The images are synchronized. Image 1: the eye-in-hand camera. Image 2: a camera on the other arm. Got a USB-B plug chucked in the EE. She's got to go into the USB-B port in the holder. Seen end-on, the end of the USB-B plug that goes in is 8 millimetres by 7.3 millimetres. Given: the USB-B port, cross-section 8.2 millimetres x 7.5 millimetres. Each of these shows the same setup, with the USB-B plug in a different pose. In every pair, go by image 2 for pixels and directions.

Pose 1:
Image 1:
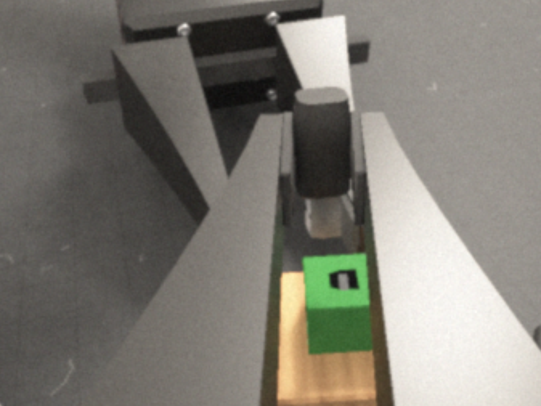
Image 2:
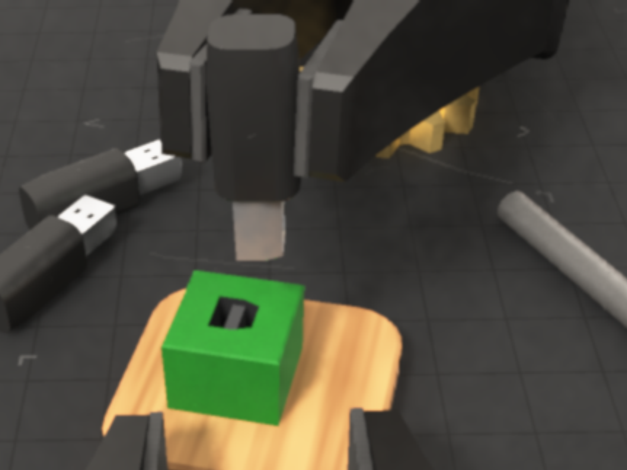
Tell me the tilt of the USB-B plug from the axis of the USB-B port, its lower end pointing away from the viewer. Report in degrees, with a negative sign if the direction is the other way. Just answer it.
2

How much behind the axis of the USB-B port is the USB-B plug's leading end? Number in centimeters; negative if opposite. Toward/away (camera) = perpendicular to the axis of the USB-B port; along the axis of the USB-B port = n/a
-0.19

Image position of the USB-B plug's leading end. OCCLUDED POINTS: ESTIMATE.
(261, 245)

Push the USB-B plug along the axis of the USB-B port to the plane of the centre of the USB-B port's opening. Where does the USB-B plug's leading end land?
(262, 320)

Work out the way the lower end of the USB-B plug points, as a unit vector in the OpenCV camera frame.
[0.05, 0.66, 0.75]

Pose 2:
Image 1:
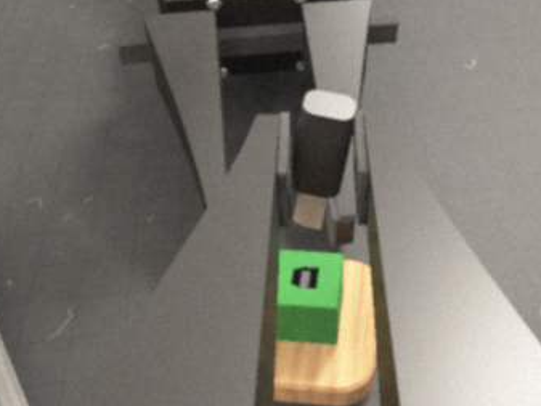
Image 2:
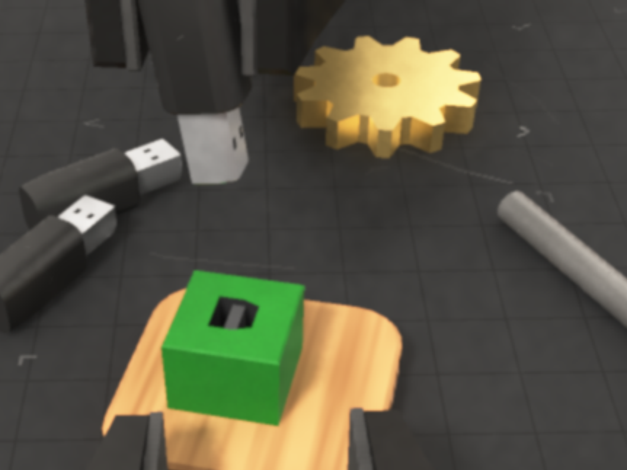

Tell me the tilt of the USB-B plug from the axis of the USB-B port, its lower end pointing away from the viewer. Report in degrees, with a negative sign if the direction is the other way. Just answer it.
-6

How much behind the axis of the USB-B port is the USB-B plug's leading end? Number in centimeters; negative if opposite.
0.37

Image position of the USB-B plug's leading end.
(221, 171)

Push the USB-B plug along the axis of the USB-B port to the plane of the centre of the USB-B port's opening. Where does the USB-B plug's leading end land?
(227, 300)

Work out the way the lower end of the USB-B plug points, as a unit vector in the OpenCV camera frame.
[0.17, 0.74, 0.66]

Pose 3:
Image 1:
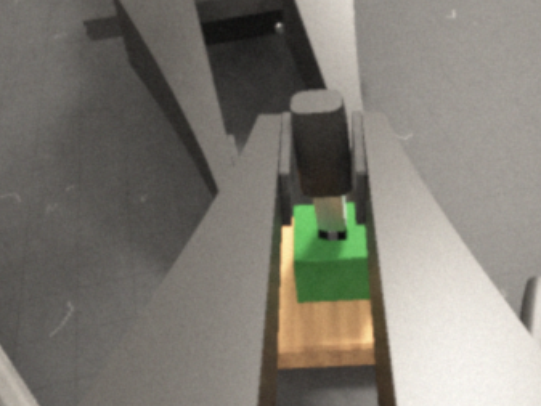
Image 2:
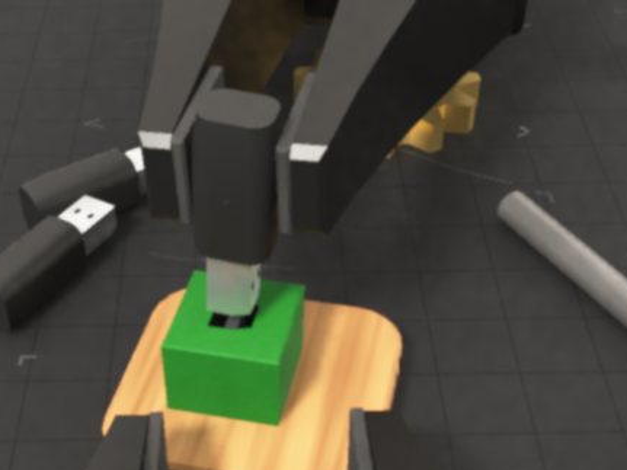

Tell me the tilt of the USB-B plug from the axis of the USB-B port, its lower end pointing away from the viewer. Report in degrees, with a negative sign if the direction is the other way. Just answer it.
1

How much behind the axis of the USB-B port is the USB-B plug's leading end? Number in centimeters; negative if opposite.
0.00

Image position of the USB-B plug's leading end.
(234, 300)

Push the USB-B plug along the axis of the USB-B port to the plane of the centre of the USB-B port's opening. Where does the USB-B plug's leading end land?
(234, 313)

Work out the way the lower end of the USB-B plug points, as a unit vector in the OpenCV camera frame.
[-0.02, 0.67, 0.74]

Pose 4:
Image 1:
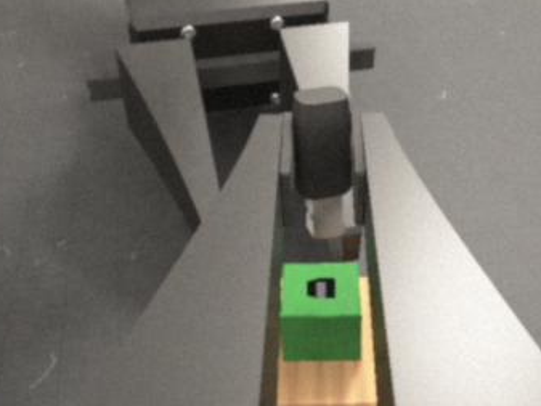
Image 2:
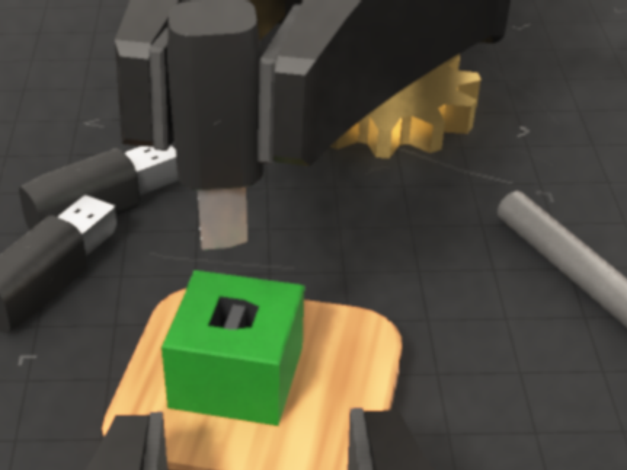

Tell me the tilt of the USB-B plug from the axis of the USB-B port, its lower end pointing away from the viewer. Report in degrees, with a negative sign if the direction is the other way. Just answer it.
3

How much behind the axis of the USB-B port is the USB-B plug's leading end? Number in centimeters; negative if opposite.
-0.08

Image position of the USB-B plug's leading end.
(223, 232)

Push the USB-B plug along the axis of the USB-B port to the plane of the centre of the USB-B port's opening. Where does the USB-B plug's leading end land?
(226, 317)

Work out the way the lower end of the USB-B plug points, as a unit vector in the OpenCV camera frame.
[0.03, 0.65, 0.76]
